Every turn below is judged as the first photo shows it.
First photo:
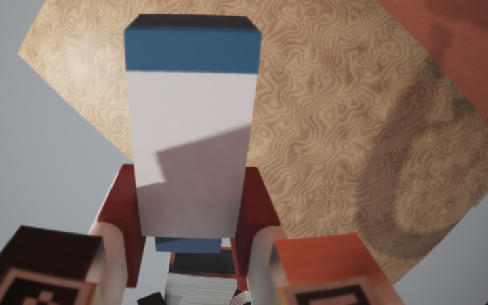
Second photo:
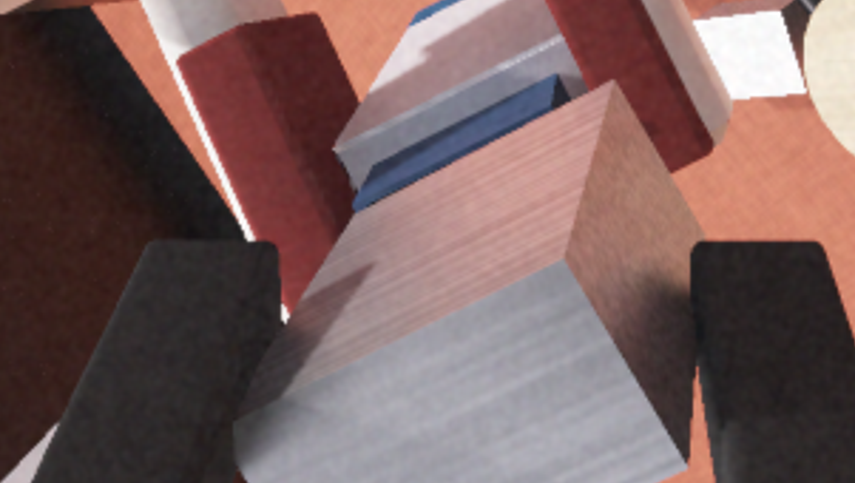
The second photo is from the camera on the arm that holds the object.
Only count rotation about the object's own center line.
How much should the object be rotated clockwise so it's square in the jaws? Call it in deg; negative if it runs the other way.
-30
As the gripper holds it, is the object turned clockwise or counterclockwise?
Clockwise
